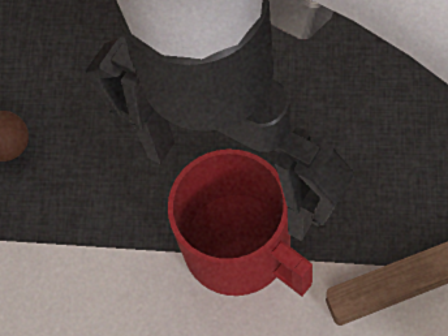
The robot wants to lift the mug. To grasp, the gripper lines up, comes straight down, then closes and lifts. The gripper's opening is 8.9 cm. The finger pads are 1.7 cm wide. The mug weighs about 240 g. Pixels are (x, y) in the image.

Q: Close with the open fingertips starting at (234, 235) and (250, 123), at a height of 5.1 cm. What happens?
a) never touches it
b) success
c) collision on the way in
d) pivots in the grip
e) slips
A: b
